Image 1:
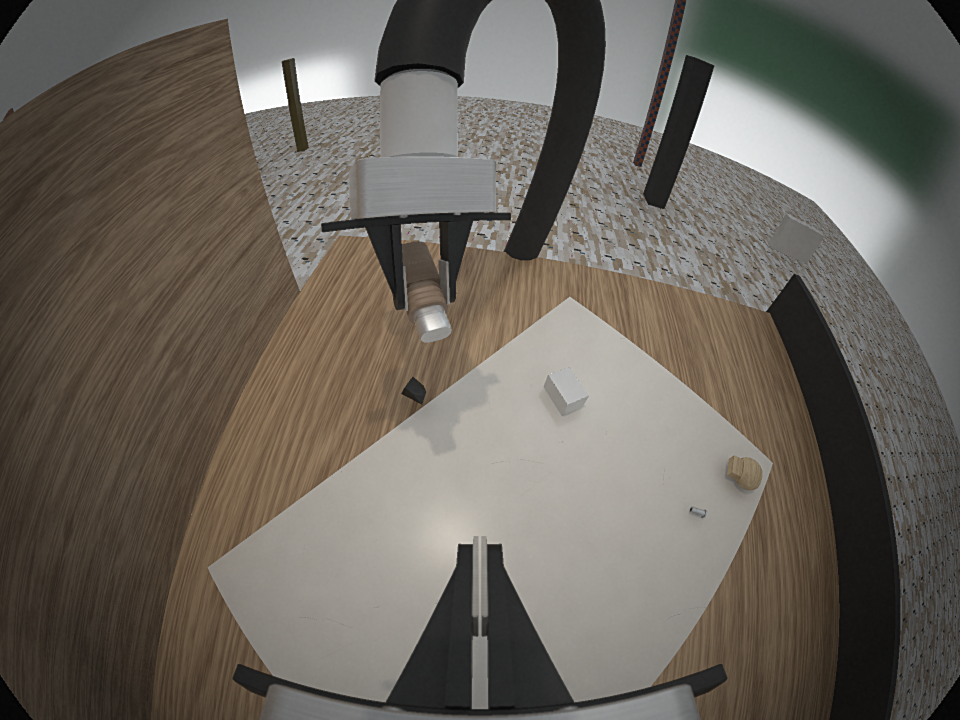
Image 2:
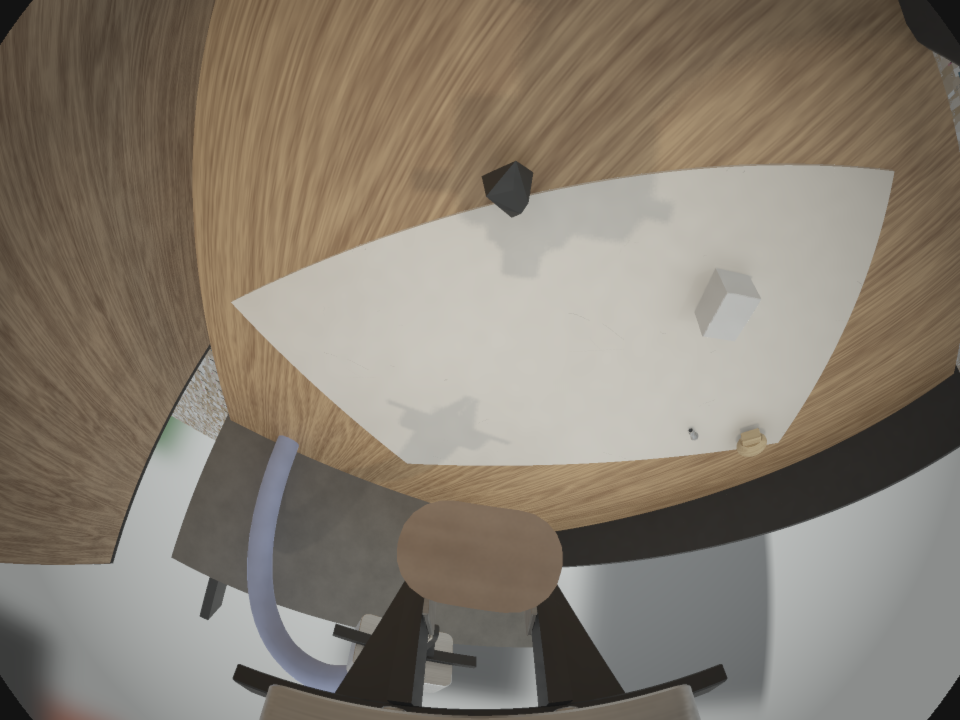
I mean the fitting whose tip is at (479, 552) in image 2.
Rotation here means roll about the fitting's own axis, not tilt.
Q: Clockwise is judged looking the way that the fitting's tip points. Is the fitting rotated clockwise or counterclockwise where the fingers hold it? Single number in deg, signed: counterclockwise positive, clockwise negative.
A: -9

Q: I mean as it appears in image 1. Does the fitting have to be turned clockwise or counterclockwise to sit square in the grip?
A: Clockwise
